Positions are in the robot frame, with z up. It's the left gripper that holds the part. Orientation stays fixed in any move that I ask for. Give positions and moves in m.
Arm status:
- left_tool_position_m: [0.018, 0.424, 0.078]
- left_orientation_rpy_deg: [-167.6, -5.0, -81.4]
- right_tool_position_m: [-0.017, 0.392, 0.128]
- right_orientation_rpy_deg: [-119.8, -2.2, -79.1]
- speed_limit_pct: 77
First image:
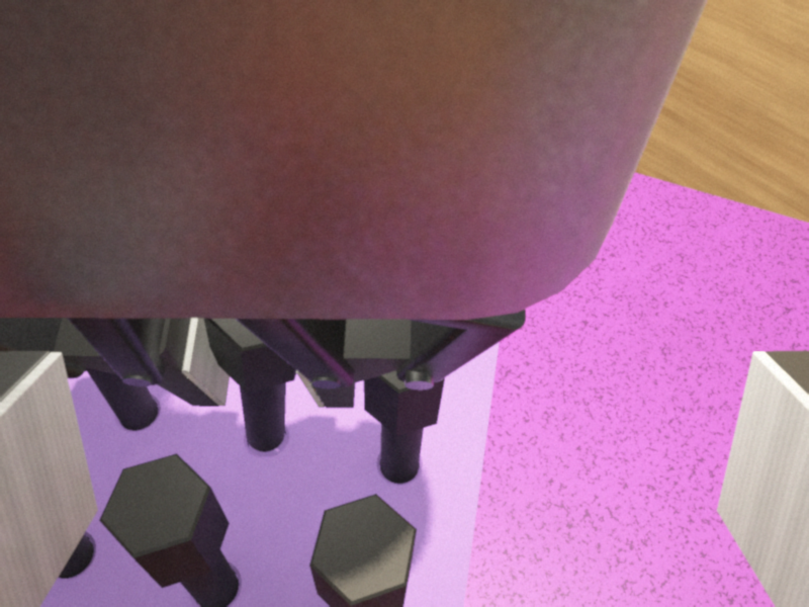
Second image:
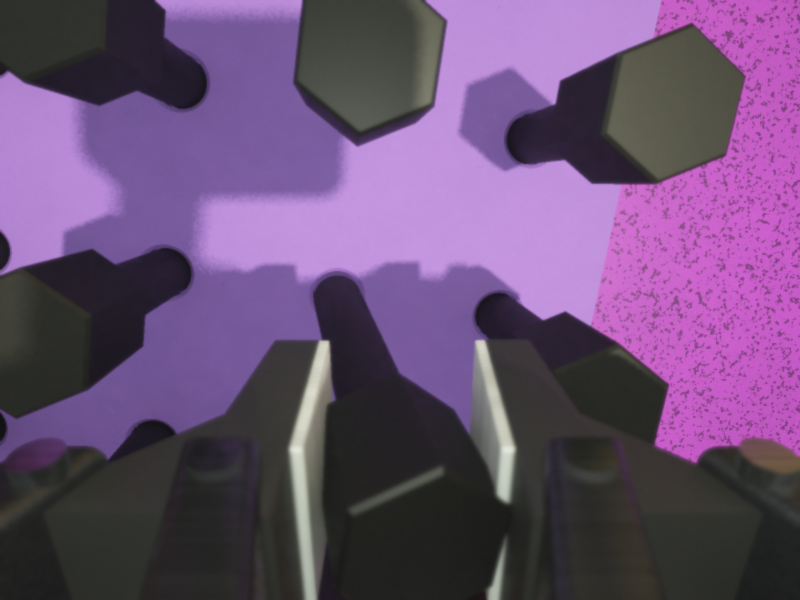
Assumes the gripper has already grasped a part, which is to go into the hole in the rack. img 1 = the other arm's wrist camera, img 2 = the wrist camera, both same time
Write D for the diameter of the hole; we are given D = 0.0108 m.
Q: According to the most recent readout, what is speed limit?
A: 77%
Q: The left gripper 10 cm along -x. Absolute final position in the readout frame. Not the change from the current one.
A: [-0.082, 0.424, 0.078]
